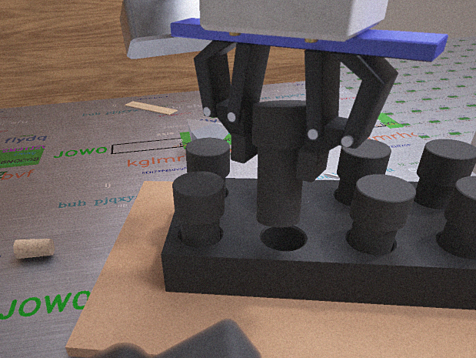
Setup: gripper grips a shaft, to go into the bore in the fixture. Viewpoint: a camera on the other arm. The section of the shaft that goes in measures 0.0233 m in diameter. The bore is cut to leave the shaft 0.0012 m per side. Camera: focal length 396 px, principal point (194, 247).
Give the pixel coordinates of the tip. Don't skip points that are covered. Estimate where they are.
(277, 219)
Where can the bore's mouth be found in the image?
(283, 236)
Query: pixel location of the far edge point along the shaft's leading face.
(279, 211)
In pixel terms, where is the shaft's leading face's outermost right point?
(299, 219)
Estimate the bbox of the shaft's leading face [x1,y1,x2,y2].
[256, 211, 299, 227]
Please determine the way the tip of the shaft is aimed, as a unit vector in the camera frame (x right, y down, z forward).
[0.05, 0.90, 0.44]
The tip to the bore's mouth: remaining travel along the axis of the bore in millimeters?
19 mm
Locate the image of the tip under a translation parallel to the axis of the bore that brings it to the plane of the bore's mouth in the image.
(275, 246)
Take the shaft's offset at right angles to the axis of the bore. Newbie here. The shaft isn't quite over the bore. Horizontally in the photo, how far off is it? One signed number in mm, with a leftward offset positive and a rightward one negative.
+4 mm
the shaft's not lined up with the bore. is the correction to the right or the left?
to the right
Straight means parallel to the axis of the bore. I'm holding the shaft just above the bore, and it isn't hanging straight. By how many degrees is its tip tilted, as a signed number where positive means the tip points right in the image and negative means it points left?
3°
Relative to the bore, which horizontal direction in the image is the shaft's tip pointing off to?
Right
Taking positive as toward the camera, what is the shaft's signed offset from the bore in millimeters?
+10 mm
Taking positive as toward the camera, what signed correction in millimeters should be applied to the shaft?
-10 mm
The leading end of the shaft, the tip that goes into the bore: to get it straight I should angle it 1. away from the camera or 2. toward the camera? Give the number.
1
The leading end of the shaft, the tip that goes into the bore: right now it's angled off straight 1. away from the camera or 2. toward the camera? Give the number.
2
